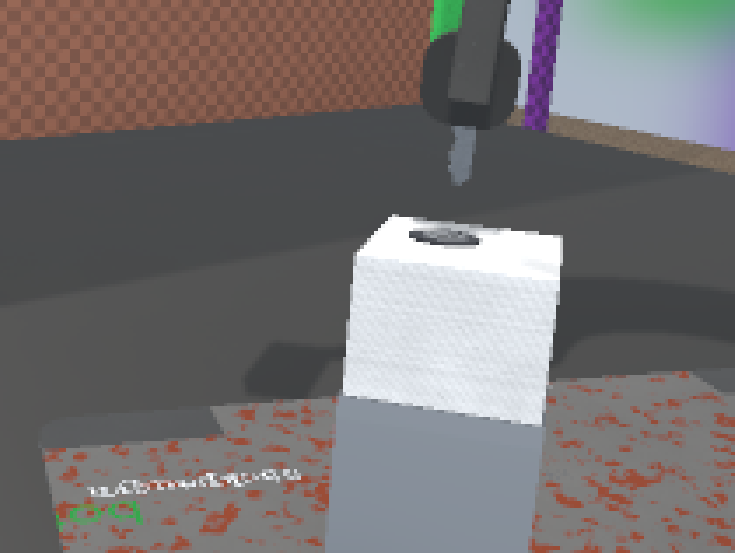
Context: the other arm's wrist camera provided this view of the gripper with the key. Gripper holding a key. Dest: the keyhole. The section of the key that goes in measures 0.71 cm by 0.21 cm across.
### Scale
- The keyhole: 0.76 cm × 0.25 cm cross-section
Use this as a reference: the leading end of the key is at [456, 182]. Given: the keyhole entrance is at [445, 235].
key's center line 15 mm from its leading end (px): [463, 135]
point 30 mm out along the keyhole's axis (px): [456, 134]
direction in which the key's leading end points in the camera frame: [-0.05, 0.88, 0.46]
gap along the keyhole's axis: 1.58 cm
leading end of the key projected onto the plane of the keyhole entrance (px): [451, 235]

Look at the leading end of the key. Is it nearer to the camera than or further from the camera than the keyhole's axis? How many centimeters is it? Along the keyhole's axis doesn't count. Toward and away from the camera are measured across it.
Can't tell exactly from this view: probably between 1.10 cm nearer and 1.20 cm further. A closer look or another angle would help.

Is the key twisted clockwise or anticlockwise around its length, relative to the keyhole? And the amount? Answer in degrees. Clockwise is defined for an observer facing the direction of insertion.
Hard to tell from this view: somewhere between 49.0 degrees clockwise and 18.0 degrees anticlockwise. I'd look again from closer, or from another side.

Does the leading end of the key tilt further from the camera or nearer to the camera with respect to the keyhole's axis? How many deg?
Hard to tell from this view: somewhere between 8.0 degrees nearer and 26.0 degrees further. A closer look or another angle would help.
